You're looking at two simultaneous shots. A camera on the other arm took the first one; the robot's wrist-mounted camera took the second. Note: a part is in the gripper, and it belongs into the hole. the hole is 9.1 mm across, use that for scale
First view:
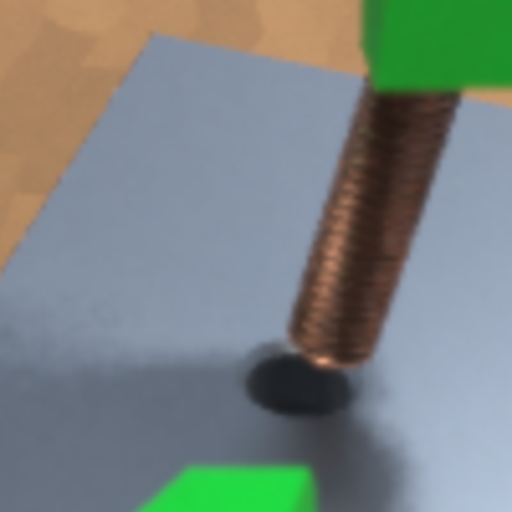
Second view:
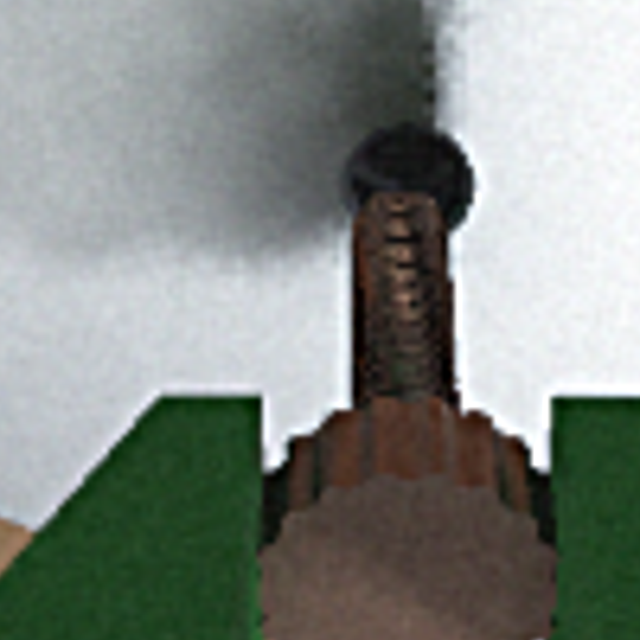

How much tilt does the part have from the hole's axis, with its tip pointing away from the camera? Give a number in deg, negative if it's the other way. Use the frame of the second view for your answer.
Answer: -10

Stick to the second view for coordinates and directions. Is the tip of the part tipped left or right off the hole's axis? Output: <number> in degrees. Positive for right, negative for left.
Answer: +1

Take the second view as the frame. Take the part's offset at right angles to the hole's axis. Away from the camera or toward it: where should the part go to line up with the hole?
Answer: Toward it

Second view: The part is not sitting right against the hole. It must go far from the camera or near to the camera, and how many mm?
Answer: Near to the camera, by 2.2 mm.
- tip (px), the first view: [330, 342]
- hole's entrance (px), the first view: [299, 377]
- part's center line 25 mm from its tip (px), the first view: [411, 94]
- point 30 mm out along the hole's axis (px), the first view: [325, 77]
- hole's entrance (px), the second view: [408, 186]
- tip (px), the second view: [400, 231]
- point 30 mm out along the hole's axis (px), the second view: [418, 333]
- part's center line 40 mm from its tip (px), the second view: [407, 559]
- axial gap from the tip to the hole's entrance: 4.3 mm
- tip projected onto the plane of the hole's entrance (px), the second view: [399, 212]
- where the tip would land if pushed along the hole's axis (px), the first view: [326, 382]
